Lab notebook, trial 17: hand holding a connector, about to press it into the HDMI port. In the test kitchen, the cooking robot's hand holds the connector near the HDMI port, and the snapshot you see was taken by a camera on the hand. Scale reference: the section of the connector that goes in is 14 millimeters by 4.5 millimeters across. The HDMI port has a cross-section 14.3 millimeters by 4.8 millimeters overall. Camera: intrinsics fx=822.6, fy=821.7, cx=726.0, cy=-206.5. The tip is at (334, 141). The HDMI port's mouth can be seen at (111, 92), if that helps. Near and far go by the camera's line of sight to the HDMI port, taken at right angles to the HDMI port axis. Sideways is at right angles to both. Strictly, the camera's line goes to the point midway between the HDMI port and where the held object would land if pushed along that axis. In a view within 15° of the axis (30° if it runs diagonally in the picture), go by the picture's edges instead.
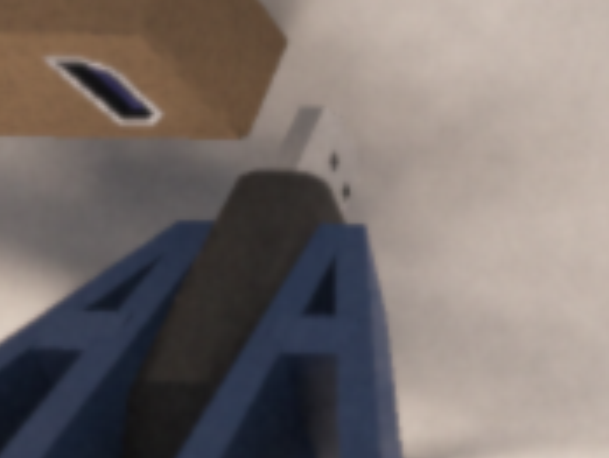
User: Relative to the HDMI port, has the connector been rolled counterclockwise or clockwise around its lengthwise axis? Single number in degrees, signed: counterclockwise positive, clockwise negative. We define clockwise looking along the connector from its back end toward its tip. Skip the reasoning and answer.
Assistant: -2

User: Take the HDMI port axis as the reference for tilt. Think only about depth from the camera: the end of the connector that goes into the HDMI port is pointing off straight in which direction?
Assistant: Away from the camera

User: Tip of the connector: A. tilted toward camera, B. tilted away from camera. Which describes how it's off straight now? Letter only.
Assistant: B

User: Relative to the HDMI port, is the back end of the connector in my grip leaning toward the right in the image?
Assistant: No

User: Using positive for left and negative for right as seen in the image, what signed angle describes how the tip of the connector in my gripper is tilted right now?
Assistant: -5°
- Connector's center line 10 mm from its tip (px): (298, 227)
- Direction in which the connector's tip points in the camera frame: [0.00, -0.57, 0.82]
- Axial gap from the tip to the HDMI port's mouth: 1 mm
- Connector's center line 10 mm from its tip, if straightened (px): (302, 234)
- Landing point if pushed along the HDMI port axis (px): (338, 130)
